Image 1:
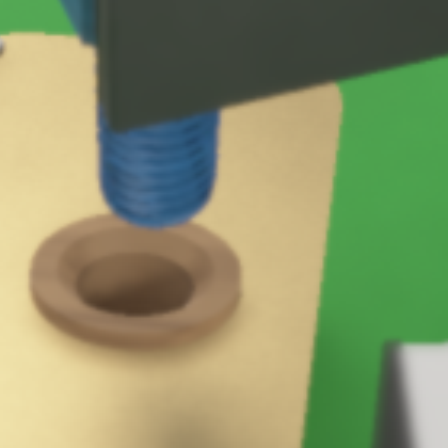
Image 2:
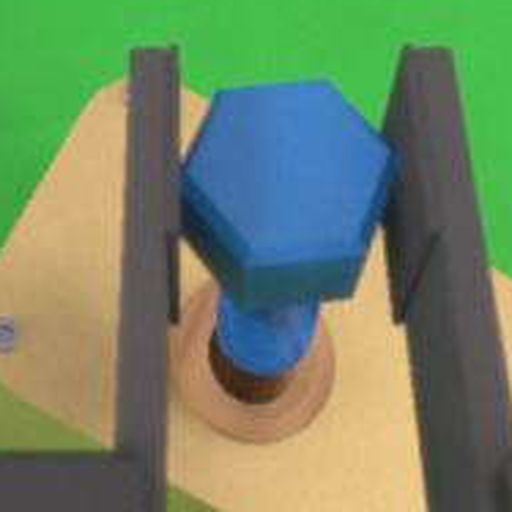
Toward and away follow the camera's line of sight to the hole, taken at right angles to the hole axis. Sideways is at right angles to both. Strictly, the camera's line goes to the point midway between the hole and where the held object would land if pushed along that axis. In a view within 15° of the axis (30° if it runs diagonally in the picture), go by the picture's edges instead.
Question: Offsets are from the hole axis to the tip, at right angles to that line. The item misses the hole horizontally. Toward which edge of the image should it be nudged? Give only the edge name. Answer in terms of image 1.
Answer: left
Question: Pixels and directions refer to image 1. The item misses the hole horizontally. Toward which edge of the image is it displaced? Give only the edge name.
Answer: right
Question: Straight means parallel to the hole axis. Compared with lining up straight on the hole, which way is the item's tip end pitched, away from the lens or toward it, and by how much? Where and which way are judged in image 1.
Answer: Away from the lens, 20°
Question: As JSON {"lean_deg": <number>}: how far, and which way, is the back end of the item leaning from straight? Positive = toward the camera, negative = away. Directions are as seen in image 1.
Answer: {"lean_deg": 20}
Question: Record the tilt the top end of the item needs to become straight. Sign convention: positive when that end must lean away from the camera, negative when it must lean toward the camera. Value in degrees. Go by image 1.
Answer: 20°
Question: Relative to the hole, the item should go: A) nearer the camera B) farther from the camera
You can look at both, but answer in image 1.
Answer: B
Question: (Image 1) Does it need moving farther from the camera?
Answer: Yes.
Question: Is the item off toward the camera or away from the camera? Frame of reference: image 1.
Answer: toward the camera
